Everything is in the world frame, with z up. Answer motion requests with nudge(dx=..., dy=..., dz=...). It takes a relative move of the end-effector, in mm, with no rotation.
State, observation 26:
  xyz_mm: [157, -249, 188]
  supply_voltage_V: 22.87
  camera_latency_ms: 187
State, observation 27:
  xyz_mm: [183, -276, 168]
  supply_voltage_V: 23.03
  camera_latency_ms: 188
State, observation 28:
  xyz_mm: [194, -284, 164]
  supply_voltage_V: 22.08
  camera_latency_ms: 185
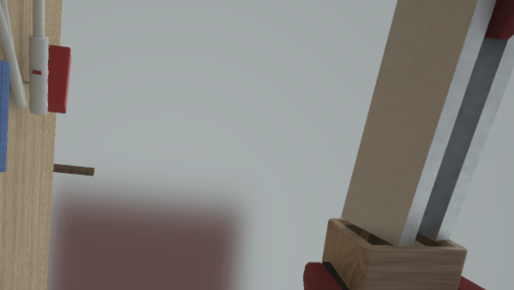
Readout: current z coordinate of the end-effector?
164 mm

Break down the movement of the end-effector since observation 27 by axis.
[11, -8, -4]
